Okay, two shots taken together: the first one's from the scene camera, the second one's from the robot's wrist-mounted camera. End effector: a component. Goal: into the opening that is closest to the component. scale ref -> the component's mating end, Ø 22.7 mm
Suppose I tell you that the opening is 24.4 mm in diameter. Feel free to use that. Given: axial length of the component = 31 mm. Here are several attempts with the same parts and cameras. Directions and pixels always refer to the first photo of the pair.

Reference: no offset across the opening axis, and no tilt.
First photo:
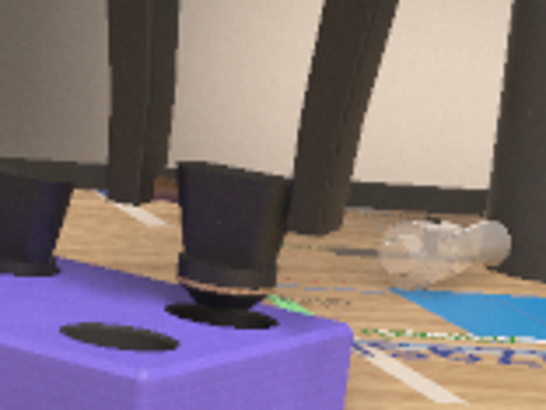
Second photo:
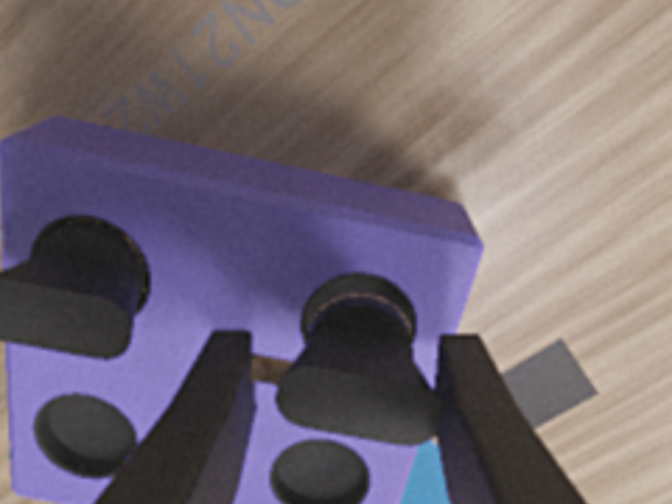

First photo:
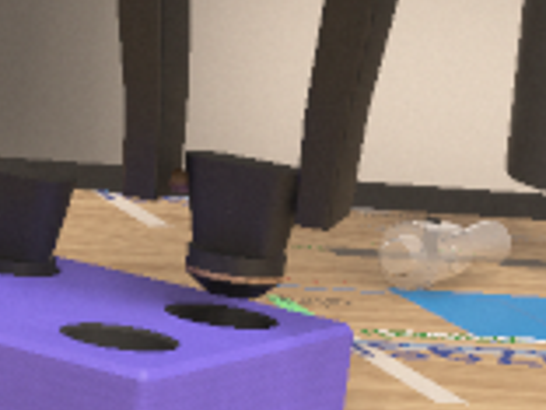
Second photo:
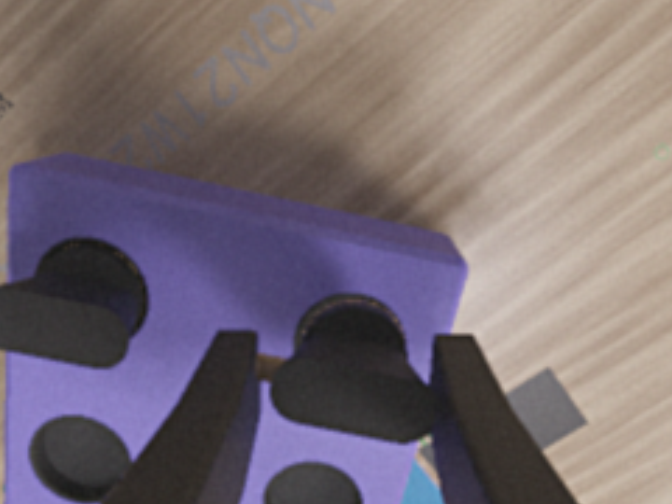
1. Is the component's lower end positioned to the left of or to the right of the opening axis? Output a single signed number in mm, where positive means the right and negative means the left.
+1.7

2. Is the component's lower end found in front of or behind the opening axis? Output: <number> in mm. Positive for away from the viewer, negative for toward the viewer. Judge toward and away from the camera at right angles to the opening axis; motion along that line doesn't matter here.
+2.7
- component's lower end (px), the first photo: [232, 292]
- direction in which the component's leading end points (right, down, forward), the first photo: [-0.09, 0.99, 0.15]
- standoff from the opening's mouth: 5.2 mm

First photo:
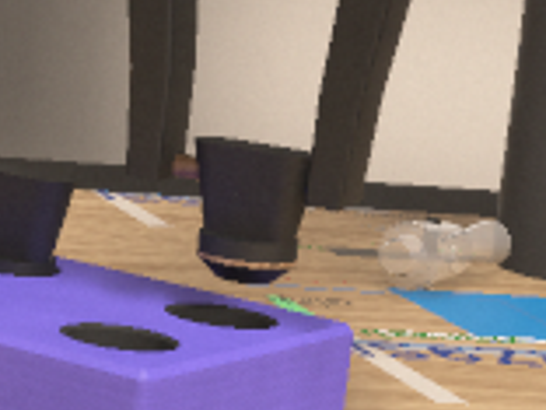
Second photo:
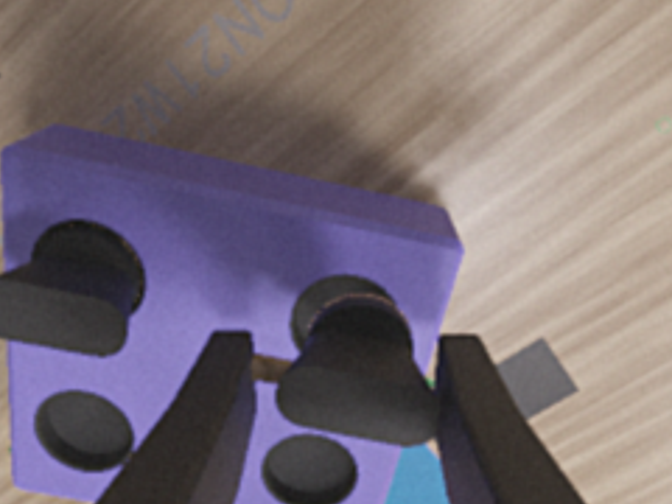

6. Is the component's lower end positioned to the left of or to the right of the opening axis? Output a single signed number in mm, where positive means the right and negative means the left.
+4.0

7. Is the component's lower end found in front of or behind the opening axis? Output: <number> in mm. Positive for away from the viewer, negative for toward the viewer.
+1.7
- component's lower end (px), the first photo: [244, 278]
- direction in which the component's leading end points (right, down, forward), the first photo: [-0.08, 0.99, 0.14]
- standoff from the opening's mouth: 9.0 mm

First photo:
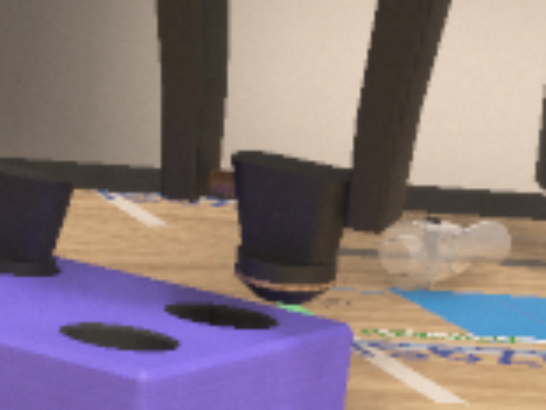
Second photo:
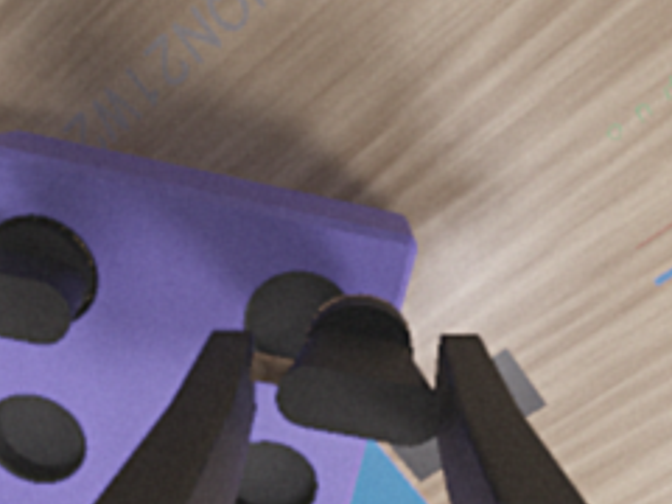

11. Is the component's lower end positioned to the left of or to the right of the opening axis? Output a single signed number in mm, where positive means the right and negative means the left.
+13.2

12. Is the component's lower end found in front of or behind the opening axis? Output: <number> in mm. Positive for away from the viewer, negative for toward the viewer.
-2.8
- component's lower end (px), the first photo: [283, 296]
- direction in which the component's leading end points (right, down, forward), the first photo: [-0.04, 0.97, 0.23]
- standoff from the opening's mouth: 7.0 mm

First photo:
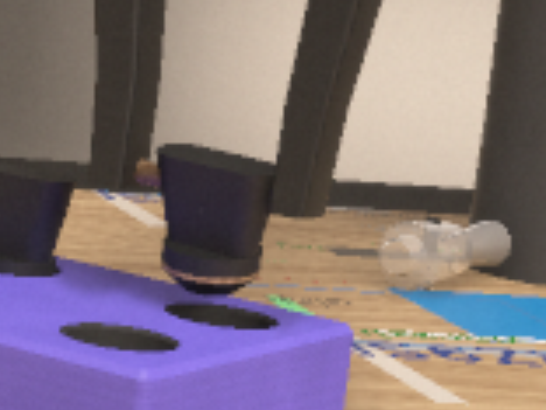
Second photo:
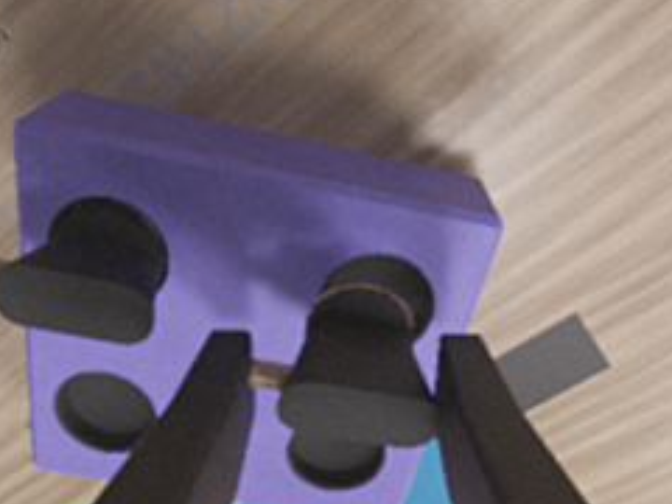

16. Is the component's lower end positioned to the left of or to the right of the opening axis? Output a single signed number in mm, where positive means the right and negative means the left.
-3.7

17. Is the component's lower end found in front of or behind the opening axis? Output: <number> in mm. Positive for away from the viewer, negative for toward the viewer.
+2.4
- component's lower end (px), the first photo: [208, 286]
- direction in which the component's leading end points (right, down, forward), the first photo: [-0.03, 0.96, 0.27]
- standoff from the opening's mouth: 5.9 mm
